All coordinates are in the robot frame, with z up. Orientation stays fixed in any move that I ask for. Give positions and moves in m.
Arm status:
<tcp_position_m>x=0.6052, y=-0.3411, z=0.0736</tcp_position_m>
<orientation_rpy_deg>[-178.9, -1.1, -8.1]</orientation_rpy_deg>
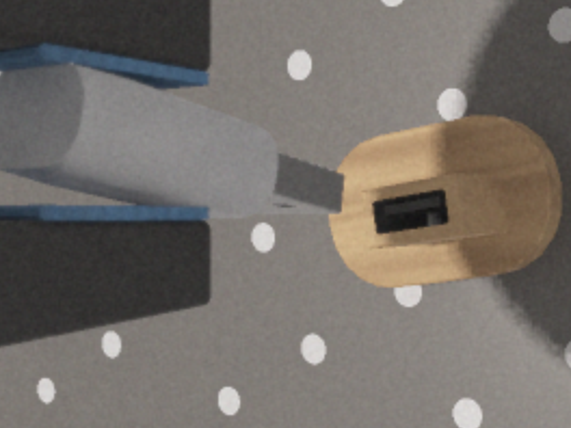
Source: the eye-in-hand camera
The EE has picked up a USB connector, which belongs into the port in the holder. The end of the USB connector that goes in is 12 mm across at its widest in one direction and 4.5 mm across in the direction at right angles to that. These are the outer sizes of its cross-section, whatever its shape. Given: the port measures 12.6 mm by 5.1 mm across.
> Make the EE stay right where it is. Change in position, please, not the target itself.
x=0.0000, y=0.0000, z=0.0000
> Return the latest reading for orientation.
[-178.9, -1.1, -8.1]
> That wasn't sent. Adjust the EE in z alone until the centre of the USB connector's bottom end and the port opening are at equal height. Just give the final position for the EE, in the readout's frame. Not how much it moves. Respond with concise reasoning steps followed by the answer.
Now at x=0.6052, y=-0.3411, z=0.0736
Move by x=0.0000, y=0.0000, z=-0.0349
x: 0.6052 + 0.0000 = 0.6052
y: -0.3411 + 0.0000 = -0.3411
z: 0.0736 - 0.0349 = 0.0387
Final answer: x=0.6052, y=-0.3411, z=0.0387
